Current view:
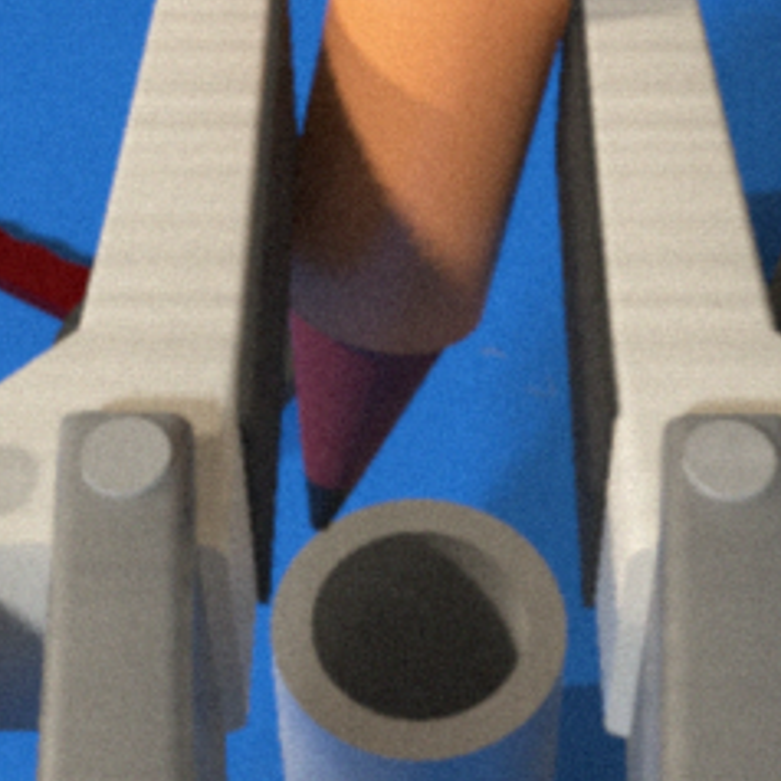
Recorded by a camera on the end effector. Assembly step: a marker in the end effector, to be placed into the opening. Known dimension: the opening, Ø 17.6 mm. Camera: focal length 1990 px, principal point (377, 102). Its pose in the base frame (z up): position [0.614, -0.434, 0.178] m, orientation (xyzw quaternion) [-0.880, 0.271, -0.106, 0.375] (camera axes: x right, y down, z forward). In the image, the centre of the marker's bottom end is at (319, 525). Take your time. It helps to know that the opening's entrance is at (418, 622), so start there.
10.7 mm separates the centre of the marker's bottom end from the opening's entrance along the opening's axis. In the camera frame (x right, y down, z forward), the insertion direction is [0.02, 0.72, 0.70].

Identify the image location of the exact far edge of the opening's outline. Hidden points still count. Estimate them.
(413, 531)

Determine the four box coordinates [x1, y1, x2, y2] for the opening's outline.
[311, 531, 525, 720]

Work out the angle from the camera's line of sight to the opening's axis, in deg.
31°

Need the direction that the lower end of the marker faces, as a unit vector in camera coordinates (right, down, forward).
[-0.20, 0.85, 0.49]

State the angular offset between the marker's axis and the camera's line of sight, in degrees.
48°

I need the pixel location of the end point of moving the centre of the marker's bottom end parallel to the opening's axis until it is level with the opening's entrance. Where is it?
(324, 598)

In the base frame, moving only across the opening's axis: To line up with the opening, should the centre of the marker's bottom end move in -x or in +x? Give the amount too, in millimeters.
+x, 5.2 mm

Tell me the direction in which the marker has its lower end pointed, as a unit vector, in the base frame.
[-0.31, -0.08, -0.95]

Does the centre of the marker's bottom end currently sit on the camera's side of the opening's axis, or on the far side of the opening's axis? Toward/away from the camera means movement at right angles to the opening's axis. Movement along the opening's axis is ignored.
far side

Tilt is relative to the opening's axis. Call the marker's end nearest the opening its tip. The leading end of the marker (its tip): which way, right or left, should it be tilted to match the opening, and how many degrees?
Right, 13°

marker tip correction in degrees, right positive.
13

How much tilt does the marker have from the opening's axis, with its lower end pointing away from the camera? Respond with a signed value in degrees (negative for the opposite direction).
-14

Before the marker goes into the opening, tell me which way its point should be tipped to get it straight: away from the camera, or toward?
Away

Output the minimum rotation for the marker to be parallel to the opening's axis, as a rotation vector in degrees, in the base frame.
[5, -18, 0]

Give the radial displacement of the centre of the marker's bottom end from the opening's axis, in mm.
8.1 mm
